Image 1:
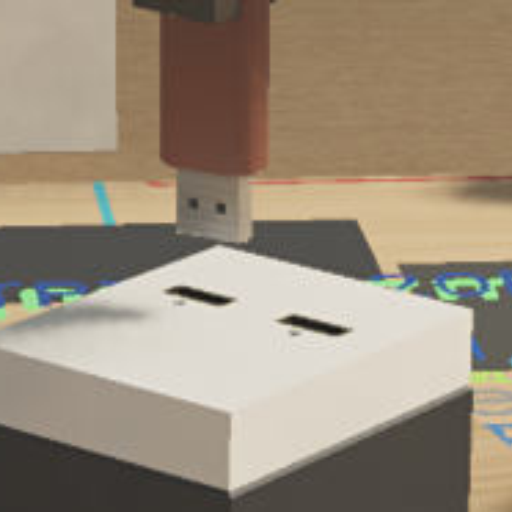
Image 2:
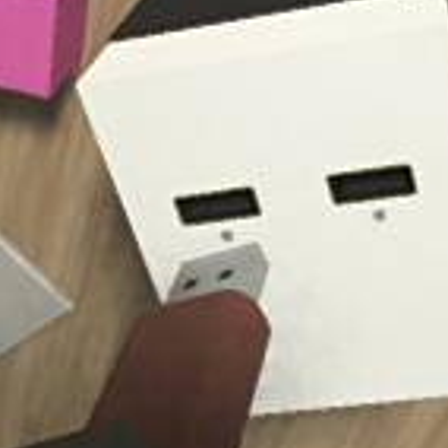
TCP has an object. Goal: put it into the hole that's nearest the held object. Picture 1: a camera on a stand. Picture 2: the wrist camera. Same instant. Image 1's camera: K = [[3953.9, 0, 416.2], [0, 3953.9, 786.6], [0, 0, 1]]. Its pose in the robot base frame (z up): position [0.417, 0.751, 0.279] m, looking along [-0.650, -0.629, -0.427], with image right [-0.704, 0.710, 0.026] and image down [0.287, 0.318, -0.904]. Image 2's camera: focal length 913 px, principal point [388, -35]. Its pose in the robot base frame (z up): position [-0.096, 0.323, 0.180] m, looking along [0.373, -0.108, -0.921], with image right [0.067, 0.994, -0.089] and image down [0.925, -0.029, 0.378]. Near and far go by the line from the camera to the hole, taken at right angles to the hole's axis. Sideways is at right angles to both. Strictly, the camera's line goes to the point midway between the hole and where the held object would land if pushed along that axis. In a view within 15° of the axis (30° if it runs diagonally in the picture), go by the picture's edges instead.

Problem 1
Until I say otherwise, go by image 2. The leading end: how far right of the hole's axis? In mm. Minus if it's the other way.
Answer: 4
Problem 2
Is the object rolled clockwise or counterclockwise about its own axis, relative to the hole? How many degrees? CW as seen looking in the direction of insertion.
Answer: 9° counterclockwise
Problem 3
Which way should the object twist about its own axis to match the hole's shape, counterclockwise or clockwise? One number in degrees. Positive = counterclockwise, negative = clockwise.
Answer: -9
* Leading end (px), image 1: [213, 235]
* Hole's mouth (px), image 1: [199, 295]
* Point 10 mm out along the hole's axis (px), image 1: [199, 238]
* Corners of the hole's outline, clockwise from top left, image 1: [161, 291], [180, 284], [238, 299], [219, 307]
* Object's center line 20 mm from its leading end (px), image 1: [214, 118]
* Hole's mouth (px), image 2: [217, 206]
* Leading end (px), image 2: [226, 263]
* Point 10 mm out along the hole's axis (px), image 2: [199, 250]
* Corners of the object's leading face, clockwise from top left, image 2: [181, 261], [257, 240], [271, 265], [195, 286]
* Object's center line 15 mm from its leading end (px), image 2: [195, 345]
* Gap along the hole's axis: 12 mm
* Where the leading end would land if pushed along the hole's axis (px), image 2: [245, 210]
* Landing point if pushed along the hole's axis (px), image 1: [213, 303]
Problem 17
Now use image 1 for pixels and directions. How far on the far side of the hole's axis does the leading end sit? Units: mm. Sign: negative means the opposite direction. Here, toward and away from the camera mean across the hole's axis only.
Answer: -4
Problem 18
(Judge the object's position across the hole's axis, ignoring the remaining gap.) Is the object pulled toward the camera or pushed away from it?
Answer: pulled
